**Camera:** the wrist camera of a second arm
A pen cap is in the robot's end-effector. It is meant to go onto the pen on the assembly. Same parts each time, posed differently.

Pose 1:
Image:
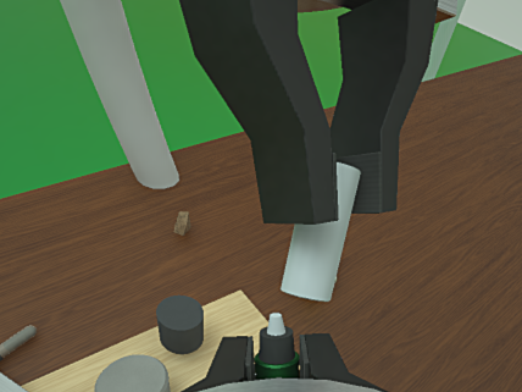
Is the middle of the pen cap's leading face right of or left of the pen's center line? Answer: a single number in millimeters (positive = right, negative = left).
9.8
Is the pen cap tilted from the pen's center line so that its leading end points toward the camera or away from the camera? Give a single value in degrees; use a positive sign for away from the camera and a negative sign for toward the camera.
-11

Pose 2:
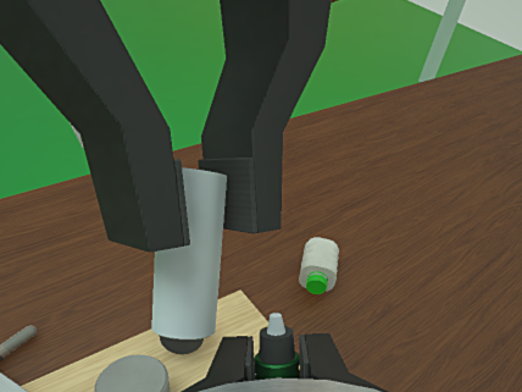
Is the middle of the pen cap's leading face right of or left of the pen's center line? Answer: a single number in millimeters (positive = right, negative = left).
-27.1
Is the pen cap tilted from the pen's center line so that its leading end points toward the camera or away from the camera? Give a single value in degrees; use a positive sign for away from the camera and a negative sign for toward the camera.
-7

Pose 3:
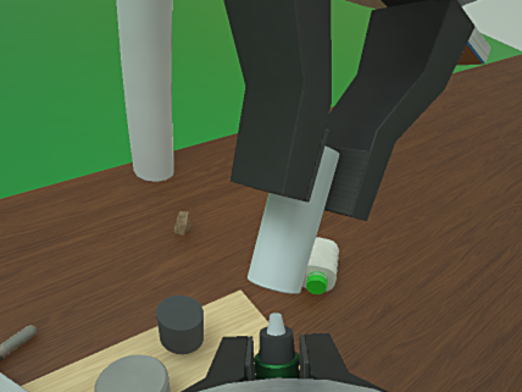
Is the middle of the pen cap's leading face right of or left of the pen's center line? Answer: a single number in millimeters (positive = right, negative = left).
-0.3
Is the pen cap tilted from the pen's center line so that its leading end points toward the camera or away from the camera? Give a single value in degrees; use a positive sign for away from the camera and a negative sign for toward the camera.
-7

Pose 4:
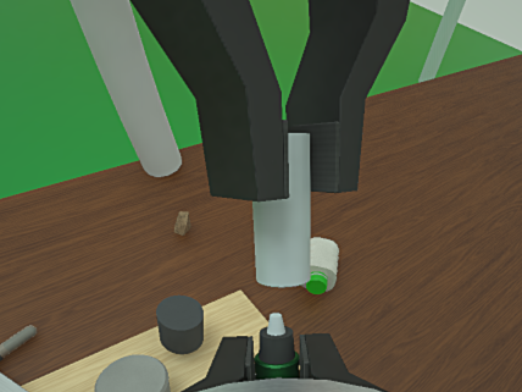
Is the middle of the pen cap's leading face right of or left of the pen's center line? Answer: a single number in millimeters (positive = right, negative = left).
2.7
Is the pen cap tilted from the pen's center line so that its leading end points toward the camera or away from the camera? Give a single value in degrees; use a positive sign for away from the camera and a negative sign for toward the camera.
0

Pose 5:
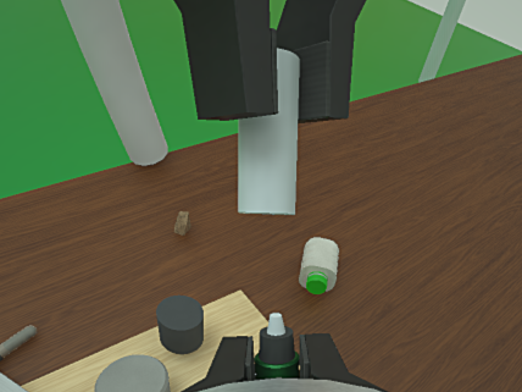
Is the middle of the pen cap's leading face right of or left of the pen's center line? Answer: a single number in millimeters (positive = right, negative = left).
-1.7
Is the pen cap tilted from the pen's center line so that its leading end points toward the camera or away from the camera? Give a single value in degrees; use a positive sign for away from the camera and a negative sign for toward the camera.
-8

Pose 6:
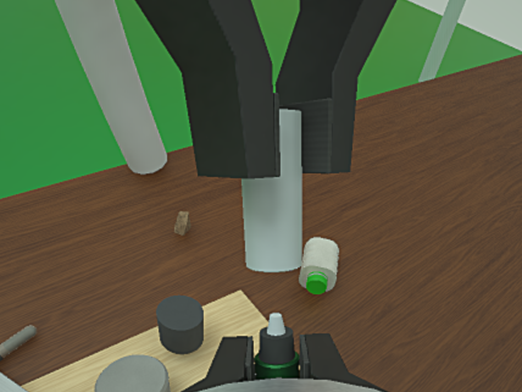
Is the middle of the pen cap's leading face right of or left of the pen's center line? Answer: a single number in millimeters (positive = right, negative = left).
0.0
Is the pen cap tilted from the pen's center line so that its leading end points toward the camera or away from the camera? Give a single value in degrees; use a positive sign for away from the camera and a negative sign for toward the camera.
0

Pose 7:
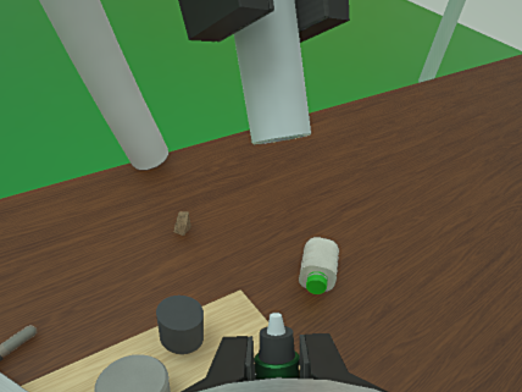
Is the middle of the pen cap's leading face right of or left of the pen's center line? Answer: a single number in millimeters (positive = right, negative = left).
3.2
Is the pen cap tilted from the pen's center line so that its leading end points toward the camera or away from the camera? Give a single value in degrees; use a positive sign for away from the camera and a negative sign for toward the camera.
-1
